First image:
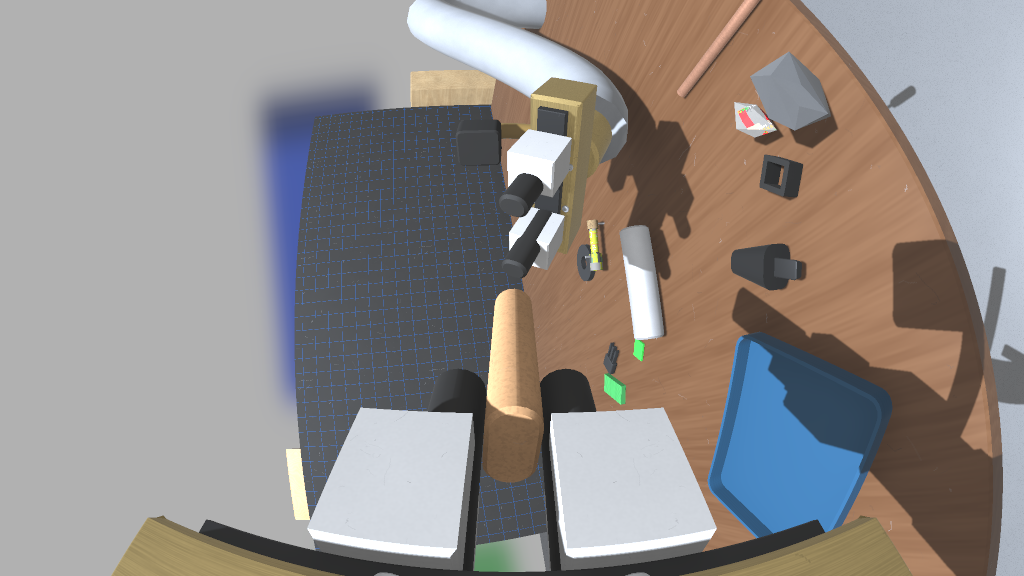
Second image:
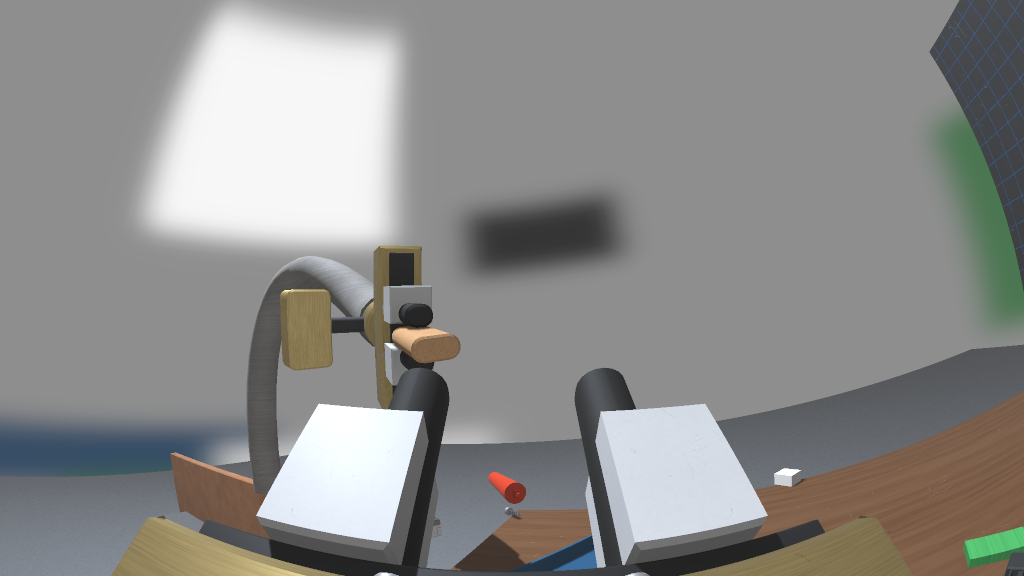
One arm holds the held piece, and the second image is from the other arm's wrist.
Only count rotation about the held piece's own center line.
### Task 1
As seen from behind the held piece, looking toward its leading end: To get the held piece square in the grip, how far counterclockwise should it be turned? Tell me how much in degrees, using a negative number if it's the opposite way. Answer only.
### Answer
5

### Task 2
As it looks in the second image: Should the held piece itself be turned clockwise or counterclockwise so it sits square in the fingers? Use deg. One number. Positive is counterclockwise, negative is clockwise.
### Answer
-5

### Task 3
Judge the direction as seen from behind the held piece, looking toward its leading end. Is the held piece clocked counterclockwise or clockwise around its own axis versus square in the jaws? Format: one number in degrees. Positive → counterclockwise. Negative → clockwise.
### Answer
-5
